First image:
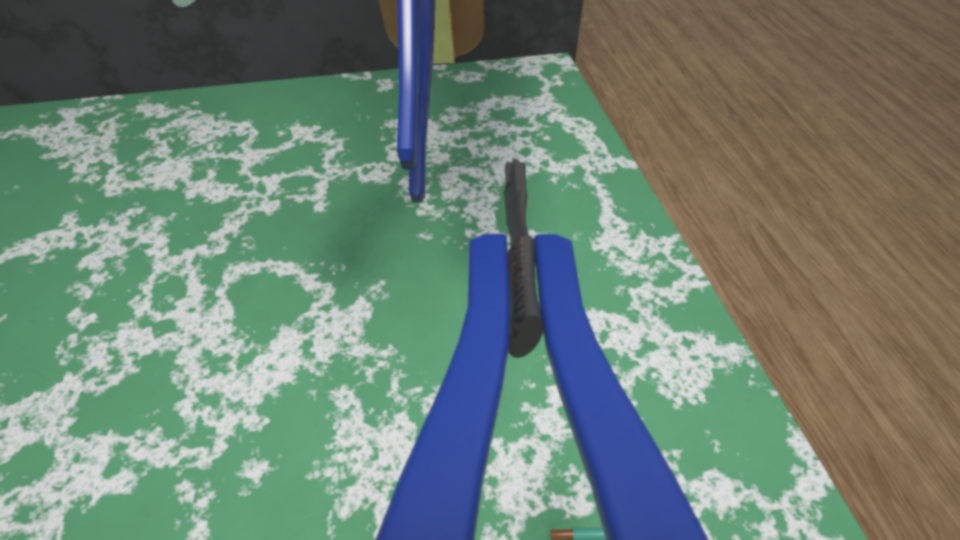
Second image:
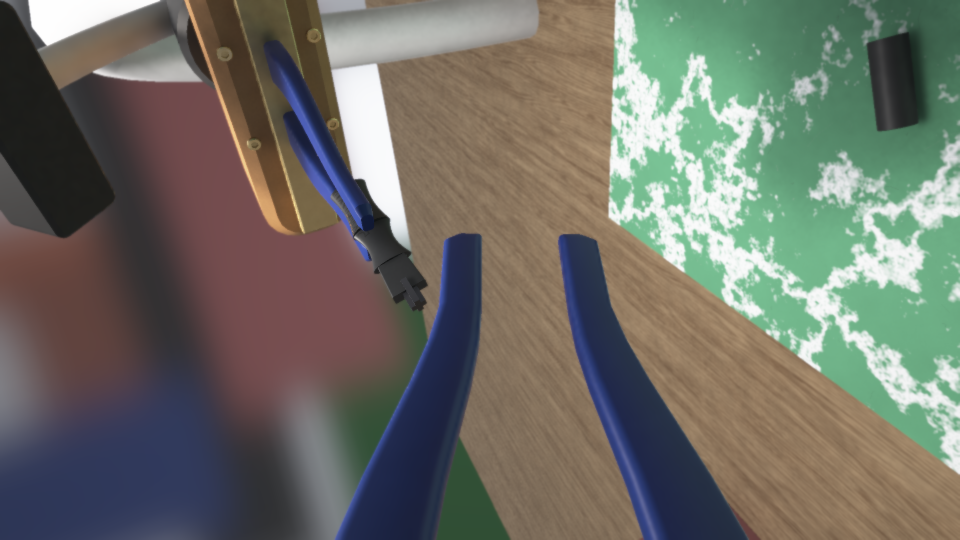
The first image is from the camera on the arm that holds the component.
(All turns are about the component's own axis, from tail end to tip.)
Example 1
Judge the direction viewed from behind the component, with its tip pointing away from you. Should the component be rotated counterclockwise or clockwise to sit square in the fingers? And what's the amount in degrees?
Counterclockwise, 14 degrees
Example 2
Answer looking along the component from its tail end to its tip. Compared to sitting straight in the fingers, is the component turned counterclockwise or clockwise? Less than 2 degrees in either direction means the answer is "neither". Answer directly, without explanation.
Clockwise
